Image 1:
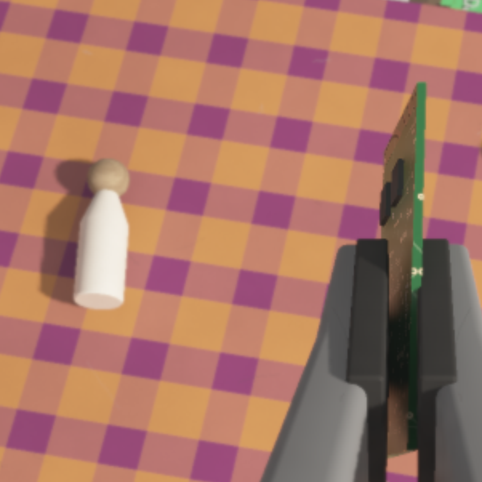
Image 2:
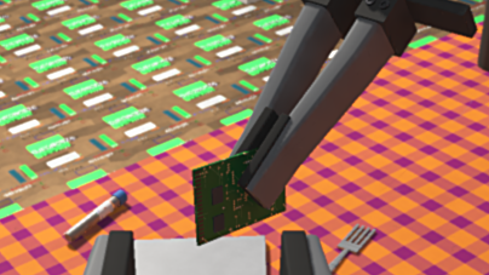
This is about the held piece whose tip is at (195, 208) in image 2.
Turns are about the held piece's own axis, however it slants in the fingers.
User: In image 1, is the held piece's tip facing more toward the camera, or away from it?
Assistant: away
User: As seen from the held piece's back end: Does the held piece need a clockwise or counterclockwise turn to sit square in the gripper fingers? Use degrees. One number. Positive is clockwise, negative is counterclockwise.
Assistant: -10
